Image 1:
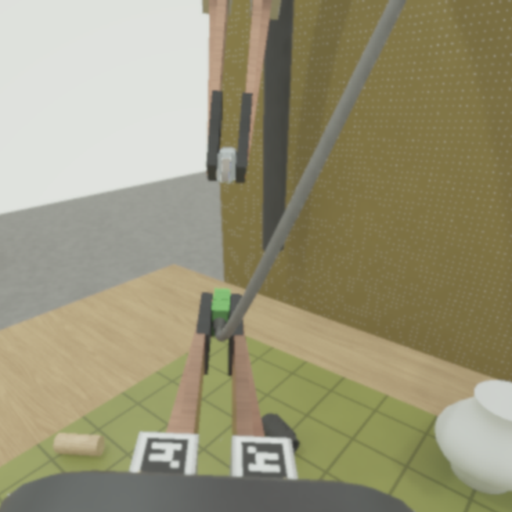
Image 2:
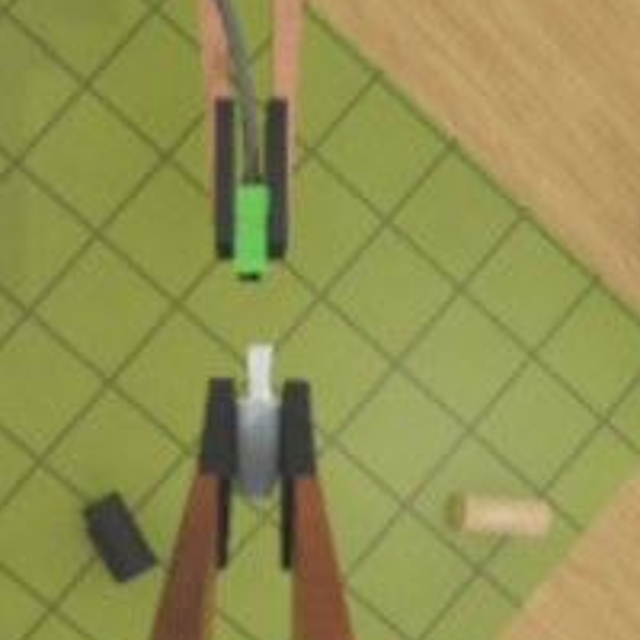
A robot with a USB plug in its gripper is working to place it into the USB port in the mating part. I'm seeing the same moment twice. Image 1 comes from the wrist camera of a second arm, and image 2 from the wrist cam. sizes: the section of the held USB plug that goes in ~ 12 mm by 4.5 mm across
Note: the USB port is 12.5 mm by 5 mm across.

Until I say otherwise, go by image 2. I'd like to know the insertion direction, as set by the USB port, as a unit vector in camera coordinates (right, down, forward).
[0.03, -1.00, -0.02]
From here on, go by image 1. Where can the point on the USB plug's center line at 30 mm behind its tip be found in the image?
(227, 162)
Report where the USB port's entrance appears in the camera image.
(222, 301)
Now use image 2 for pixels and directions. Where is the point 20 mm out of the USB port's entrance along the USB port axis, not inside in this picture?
(247, 345)
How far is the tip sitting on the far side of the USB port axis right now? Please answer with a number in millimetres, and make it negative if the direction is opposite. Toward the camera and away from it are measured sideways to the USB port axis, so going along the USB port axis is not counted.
-62.1
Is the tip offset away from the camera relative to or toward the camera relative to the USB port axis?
toward
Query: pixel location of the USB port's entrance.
(249, 276)
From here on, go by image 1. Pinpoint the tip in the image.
(225, 170)
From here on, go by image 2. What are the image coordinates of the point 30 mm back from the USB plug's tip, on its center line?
(256, 483)
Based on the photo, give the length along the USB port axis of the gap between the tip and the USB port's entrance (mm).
28.8 mm
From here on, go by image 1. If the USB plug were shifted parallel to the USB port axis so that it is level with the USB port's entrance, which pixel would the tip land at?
(222, 181)
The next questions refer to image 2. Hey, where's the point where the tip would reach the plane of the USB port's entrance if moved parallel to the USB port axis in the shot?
(263, 219)
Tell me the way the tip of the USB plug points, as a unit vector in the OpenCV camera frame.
[0.03, -1.00, -0.03]
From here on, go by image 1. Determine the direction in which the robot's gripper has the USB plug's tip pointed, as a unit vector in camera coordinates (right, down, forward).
[-0.05, 0.51, -0.86]
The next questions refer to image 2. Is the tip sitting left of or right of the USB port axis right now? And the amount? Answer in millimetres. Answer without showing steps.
right, 3.2 mm
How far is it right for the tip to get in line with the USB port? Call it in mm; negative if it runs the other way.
-3.2
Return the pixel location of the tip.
(260, 349)
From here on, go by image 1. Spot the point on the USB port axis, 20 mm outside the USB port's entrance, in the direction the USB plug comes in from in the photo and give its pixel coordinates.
(223, 286)
